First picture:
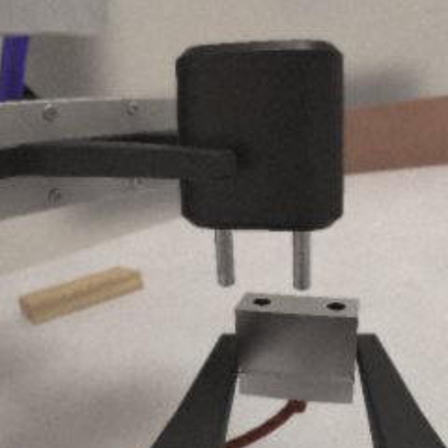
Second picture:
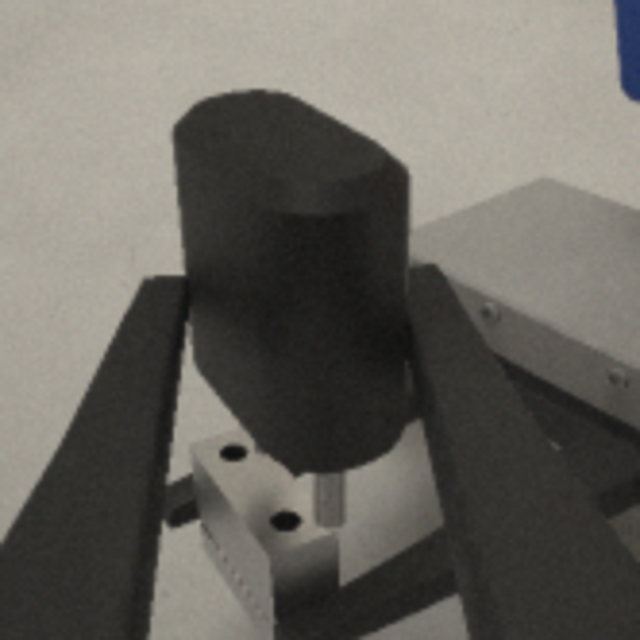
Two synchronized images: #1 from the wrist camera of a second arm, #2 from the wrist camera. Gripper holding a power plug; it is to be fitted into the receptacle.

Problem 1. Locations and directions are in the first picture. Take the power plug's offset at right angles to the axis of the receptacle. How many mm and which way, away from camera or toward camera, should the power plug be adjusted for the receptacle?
1 mm away from the camera.

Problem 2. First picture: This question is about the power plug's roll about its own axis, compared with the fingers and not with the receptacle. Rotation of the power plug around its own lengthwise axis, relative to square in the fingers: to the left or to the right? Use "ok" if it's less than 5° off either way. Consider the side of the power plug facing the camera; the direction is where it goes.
right
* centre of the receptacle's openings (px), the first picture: x=298, y=304
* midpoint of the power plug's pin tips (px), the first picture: x=263, y=286
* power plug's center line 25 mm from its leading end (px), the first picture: x=260, y=185
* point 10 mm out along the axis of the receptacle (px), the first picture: x=298, y=267
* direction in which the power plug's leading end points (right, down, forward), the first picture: [0.01, 0.98, 0.20]
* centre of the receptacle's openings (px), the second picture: x=258, y=485
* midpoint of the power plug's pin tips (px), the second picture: x=297, y=484
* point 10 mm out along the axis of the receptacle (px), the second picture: x=254, y=438
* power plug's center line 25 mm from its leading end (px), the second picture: x=291, y=350
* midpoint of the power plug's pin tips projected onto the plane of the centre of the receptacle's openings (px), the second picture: x=299, y=509
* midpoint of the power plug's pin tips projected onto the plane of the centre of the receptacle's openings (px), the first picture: x=264, y=306
